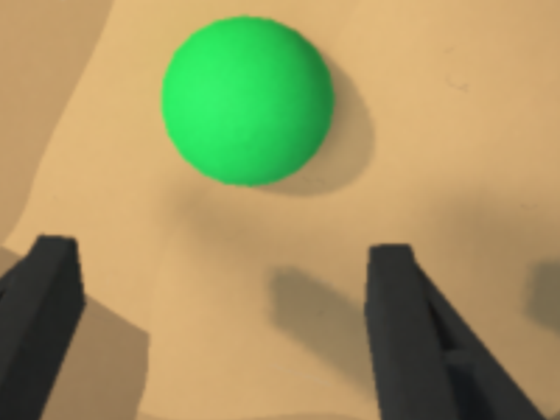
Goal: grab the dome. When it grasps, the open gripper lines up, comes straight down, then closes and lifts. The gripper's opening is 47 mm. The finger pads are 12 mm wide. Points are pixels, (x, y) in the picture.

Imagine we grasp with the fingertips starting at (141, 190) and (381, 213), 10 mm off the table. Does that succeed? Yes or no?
No
